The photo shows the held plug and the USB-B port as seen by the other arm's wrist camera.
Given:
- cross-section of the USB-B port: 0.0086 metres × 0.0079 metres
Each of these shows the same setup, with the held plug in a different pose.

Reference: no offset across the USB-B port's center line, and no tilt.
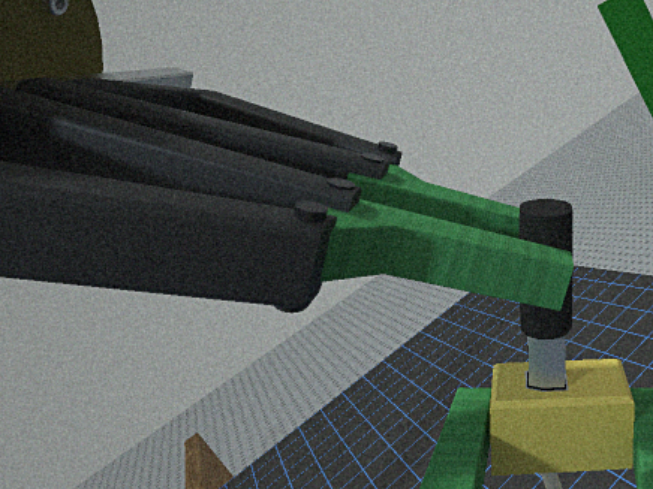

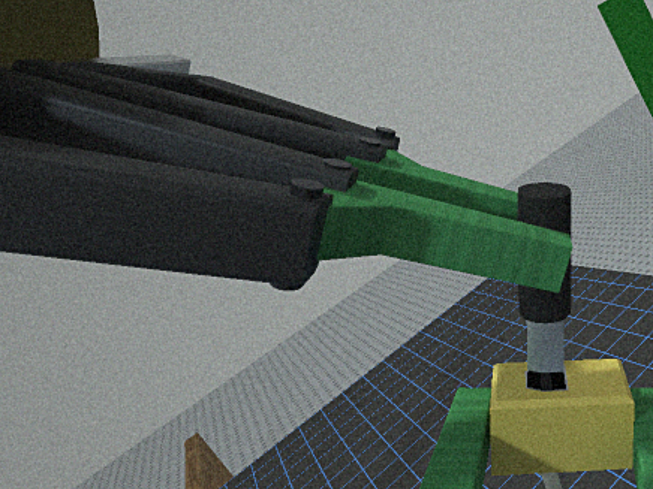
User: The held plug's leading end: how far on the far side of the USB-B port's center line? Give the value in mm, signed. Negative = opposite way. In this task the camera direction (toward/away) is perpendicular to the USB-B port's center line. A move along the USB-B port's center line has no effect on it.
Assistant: 0.0
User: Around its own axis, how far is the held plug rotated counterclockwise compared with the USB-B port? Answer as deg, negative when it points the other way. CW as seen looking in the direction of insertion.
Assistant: 0.0
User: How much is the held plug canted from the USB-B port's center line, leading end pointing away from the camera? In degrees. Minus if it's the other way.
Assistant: 0.0
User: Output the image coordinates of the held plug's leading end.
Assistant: (544, 363)

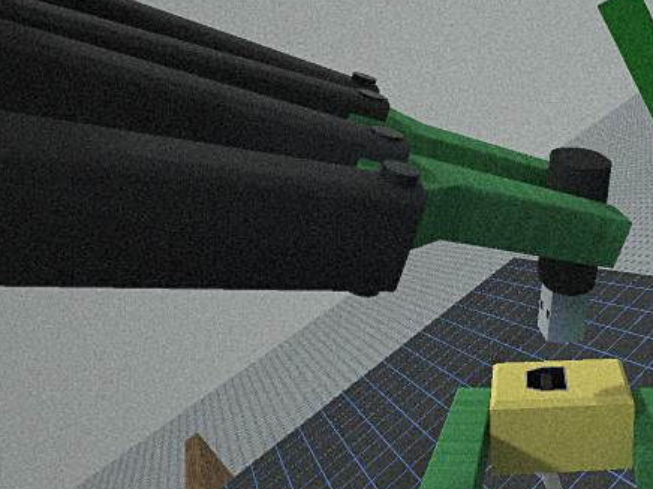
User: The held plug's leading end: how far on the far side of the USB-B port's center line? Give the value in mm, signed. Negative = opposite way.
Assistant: -2.4
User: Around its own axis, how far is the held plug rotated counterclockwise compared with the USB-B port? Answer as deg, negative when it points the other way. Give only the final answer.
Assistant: 17.9
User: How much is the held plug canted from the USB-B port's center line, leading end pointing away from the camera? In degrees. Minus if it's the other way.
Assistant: 6.6
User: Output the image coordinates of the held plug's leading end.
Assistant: (558, 332)

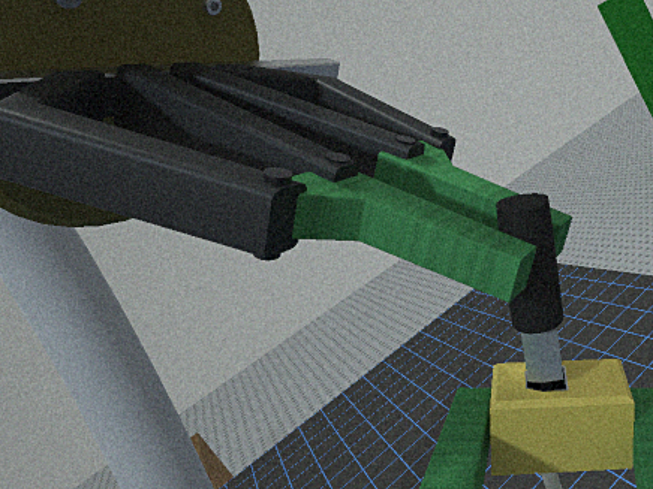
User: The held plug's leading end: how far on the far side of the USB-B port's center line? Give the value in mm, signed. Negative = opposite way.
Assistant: -0.1
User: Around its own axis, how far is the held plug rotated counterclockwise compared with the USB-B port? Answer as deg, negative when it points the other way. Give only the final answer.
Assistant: 0.6
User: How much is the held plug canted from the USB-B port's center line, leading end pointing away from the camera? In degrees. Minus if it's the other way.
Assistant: -0.7
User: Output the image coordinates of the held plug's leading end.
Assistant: (544, 372)

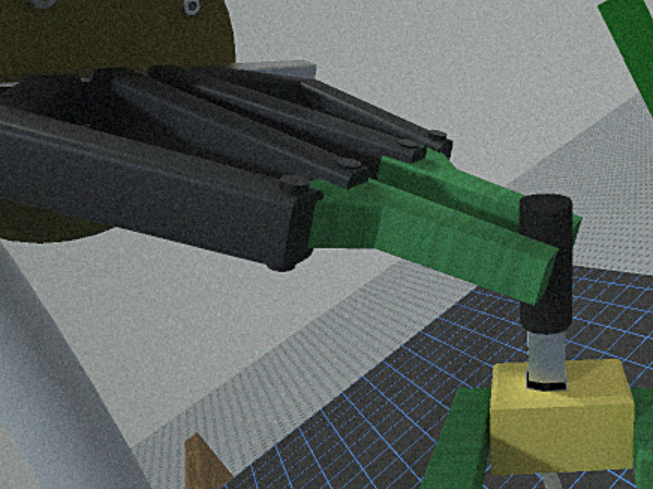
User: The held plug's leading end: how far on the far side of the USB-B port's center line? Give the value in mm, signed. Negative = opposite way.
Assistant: 0.0
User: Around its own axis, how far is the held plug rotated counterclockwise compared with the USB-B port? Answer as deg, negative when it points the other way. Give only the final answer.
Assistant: 0.0
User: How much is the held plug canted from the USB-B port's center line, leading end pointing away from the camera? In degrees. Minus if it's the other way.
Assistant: 0.2
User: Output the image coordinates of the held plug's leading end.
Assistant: (546, 373)

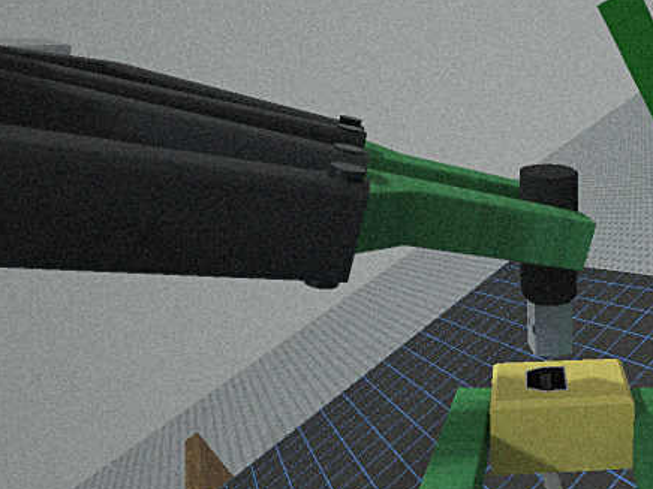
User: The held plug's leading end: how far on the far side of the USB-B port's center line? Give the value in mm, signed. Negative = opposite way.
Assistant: -1.3
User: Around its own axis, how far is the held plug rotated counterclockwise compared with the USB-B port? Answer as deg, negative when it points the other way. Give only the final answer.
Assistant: 14.5
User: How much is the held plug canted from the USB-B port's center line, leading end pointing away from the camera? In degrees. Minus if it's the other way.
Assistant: -0.2
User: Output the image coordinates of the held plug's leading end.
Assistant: (548, 347)
